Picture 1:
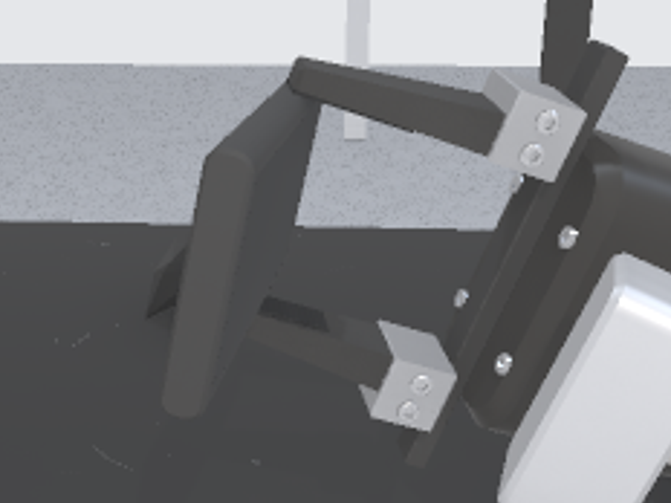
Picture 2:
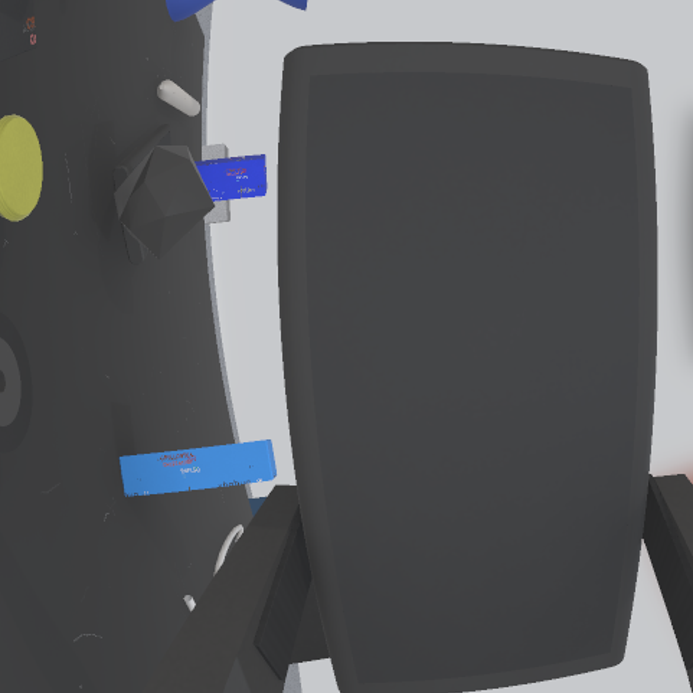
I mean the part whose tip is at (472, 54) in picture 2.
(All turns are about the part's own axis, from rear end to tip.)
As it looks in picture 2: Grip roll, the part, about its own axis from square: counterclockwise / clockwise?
clockwise
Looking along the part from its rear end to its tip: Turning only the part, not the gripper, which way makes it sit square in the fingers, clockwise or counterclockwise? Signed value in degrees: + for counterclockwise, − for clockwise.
9
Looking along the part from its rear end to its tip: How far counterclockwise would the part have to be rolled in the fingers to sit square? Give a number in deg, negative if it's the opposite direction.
9
